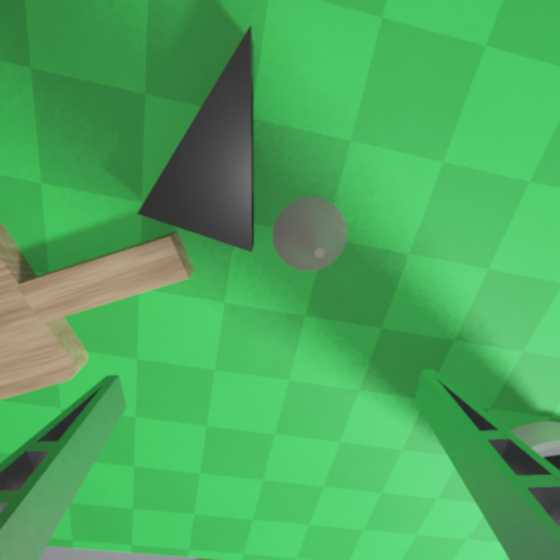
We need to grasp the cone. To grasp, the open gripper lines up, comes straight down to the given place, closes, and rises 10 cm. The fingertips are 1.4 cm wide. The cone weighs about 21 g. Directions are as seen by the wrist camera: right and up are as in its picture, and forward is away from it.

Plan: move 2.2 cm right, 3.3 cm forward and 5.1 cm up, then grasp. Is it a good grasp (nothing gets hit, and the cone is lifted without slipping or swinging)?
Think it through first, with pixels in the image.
Open fingertips: [208, 255] and [432, 254]
Their height above the table: 4.1 cm
Way in: clear.
Between the pads: nothing. They close 0.2 cm short of it.
Answer: No.

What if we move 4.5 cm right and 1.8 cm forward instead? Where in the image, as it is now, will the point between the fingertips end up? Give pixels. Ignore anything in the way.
[379, 372]
